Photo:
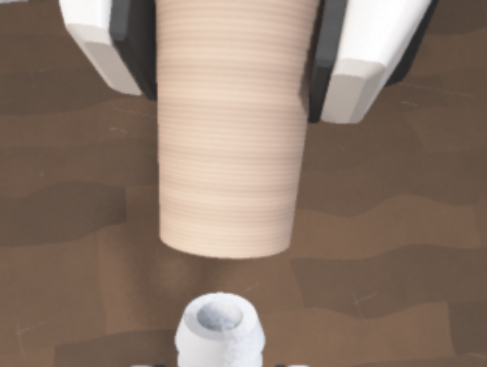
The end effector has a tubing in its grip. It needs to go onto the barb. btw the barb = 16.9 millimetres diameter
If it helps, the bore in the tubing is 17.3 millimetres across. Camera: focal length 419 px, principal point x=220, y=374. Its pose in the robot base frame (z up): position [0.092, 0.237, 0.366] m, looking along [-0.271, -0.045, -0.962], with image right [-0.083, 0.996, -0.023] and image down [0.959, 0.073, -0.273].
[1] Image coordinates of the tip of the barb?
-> x=220, y=315
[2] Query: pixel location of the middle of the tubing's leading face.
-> x=225, y=239
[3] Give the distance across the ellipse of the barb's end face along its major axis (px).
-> 73 px
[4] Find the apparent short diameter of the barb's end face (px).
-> 48 px
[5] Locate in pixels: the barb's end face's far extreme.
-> x=220, y=293
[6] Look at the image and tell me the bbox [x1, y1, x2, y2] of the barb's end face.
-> [183, 293, 256, 340]
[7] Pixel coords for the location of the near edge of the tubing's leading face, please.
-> x=226, y=259
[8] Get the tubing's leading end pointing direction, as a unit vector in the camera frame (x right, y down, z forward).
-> [-0.06, 0.84, 0.54]
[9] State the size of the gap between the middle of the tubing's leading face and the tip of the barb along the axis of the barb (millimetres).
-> 13.4 mm
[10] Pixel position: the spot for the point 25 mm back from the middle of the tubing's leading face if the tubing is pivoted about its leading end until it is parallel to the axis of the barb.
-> x=226, y=46
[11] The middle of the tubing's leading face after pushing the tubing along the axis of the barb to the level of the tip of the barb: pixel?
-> x=224, y=304
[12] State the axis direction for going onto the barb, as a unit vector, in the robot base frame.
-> [0.43, 0.01, -0.90]
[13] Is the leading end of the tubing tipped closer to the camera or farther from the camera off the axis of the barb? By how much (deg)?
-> closer, 16 degrees
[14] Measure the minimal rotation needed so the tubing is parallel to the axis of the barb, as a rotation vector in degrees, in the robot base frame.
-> [2, 16, 1]
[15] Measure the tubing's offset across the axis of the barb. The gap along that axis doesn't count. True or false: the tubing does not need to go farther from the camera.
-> True
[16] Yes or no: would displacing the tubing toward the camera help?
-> Yes
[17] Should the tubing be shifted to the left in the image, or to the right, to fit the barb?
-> It should be shifted to the left.
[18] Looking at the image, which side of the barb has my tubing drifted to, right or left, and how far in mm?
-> Right, 0.8 mm
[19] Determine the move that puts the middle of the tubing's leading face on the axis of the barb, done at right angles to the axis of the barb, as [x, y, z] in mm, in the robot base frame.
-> [2.8, -0.5, 1.3]
